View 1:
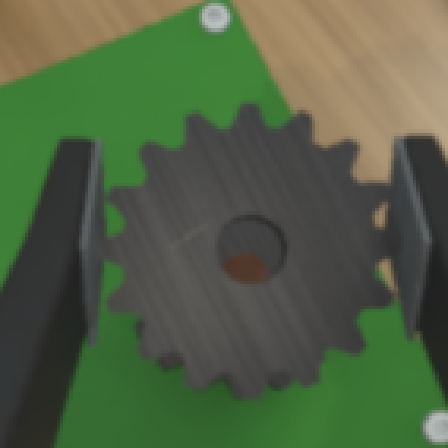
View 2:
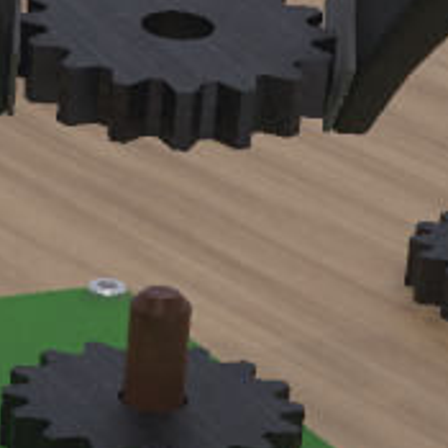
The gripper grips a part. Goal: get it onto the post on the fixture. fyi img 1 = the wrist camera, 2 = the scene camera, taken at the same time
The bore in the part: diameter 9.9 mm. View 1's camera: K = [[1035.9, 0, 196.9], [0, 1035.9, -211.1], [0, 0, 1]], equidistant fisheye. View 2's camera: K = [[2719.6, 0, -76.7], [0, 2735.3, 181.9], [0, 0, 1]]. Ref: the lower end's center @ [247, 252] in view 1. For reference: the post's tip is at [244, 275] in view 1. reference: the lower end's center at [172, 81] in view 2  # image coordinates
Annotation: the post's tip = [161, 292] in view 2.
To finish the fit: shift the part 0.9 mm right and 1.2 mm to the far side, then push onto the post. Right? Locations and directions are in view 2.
No. Tilt the part's top 8° to the far side, pivoting on its lower end. Then make that move, and push it straight on.
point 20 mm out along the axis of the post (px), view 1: [250, 256]
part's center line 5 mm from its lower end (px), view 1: [249, 250]
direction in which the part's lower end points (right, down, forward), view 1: [0.00, 0.47, 0.88]
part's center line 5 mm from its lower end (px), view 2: [175, 47]
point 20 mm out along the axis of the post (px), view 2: [173, 154]
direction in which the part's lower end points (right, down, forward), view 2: [-0.04, 0.89, 0.45]
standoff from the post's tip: 30.5 mm
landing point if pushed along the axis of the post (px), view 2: [154, 294]
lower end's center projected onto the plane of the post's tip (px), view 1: [238, 282]
